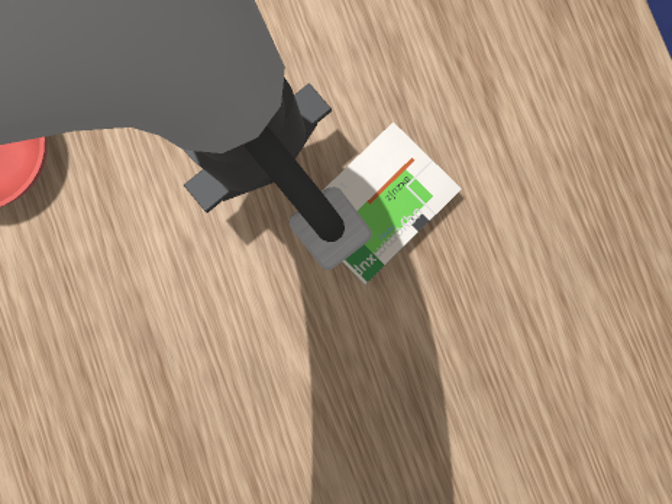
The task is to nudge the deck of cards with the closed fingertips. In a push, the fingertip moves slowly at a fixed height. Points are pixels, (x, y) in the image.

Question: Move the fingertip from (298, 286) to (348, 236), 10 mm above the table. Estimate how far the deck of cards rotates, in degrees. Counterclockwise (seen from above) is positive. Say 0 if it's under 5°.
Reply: 0
